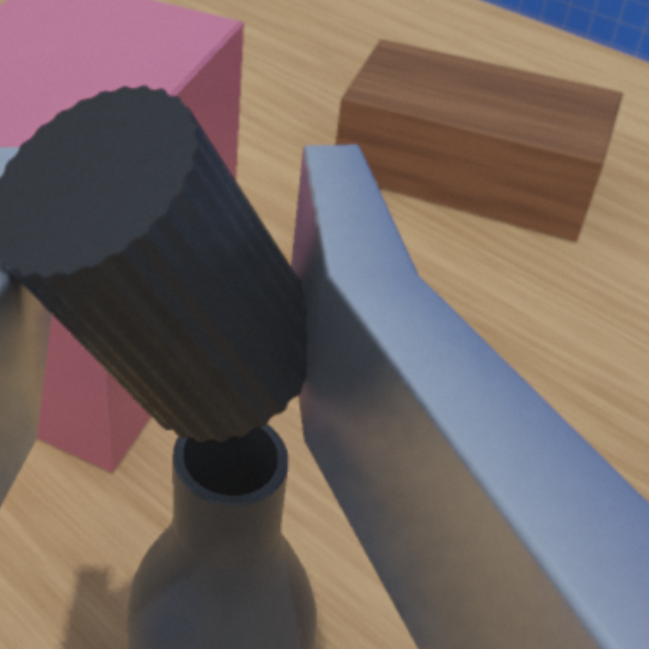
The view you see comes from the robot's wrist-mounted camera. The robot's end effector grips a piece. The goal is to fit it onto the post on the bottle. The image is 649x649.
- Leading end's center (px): (226, 350)
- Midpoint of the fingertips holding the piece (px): (168, 234)
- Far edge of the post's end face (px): (232, 409)
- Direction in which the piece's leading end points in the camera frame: [0.47, 0.60, 0.65]
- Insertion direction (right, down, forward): [0.03, 0.77, 0.64]
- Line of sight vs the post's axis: 36.9 degrees
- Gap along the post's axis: 15 mm
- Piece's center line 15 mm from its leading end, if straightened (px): (232, 217)
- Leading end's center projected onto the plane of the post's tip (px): (221, 455)

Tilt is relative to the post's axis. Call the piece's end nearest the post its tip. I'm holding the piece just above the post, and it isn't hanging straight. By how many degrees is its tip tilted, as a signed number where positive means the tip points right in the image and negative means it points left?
25.2°

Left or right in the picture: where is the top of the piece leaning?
Left

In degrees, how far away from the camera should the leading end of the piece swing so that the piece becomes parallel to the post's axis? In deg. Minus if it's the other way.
-10.9

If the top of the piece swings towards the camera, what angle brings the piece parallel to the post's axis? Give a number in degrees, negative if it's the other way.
-10.9
